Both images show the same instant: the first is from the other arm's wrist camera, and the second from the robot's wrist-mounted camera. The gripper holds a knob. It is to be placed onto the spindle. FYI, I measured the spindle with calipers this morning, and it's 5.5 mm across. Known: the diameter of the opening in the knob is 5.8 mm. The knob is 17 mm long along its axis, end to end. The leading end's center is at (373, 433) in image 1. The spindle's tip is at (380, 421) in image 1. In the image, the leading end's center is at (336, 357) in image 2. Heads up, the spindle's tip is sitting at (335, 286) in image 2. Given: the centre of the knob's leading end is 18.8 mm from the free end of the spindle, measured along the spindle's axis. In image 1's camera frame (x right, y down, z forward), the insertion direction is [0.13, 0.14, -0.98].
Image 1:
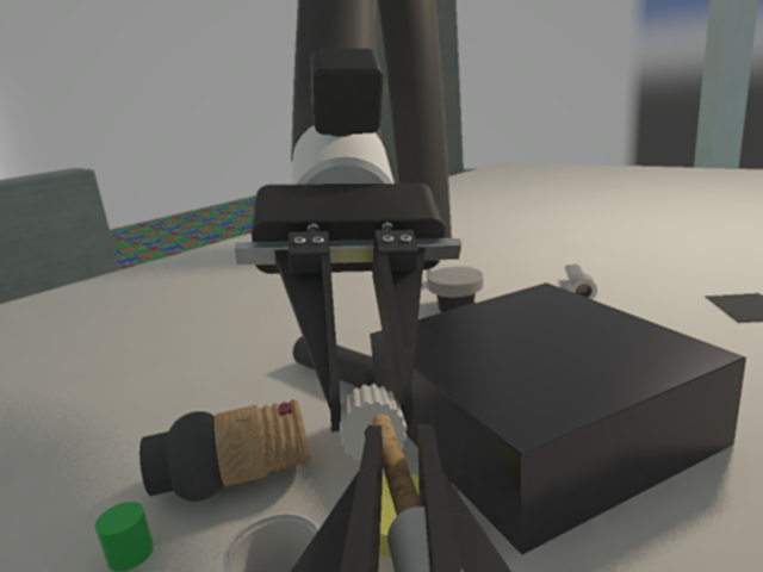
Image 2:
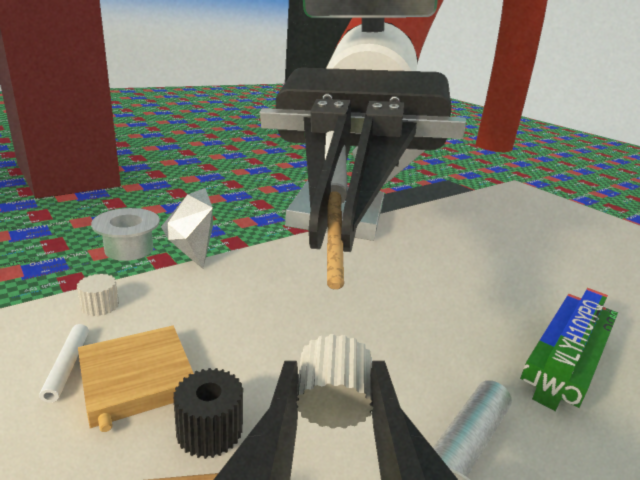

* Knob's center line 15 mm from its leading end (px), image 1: (370, 415)
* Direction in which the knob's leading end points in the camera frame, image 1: [0.08, 0.14, -0.99]
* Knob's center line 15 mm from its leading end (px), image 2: (334, 402)
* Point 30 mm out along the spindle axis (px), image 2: (336, 364)
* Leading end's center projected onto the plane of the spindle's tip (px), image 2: (335, 311)
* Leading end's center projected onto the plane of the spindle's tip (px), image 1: (380, 460)
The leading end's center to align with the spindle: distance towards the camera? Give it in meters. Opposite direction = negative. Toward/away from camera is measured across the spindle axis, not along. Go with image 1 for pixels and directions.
+0.0112
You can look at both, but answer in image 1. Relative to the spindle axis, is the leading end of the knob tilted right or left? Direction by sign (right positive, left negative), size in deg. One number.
-3
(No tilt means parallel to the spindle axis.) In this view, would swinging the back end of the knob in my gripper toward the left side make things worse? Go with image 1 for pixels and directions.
No
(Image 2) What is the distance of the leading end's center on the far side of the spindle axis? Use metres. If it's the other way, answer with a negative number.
+0.0116
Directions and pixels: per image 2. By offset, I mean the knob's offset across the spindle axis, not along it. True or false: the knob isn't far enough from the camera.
False
